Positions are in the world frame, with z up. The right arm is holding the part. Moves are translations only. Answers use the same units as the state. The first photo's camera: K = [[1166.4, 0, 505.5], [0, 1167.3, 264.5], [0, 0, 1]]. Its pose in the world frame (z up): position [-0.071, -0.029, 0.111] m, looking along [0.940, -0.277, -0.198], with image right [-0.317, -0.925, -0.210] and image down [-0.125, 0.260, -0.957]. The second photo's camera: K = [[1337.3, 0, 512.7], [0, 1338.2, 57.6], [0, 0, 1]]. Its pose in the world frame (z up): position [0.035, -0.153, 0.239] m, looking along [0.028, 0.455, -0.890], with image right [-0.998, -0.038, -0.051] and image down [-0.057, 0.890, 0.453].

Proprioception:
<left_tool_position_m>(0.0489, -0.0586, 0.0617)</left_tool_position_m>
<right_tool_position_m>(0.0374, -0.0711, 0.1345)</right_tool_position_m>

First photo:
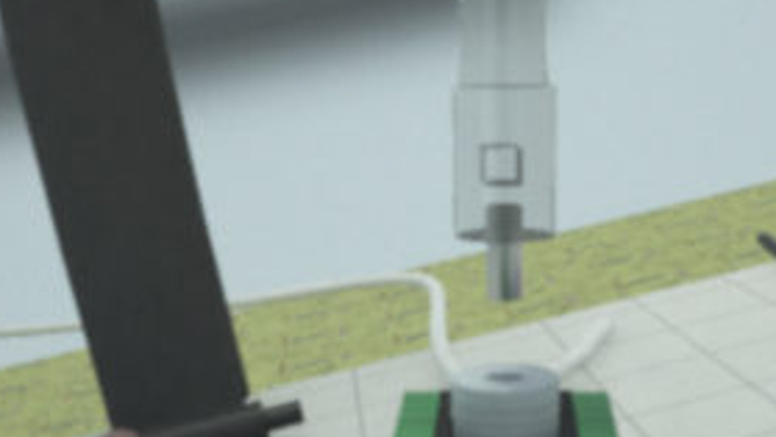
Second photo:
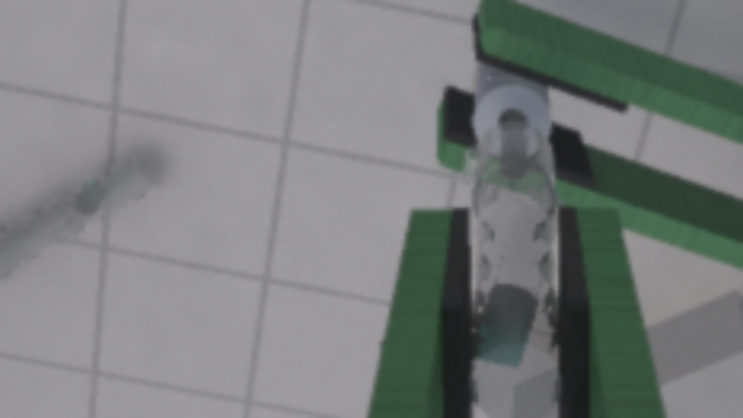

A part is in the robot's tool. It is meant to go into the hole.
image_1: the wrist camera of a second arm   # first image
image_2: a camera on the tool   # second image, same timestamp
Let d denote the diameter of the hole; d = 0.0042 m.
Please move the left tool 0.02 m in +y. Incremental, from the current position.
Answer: (0.0000, 0.0200, 0.0000)

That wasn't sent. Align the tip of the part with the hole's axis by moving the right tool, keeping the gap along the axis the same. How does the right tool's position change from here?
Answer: (0.0001, 0.0000, 0.0000)
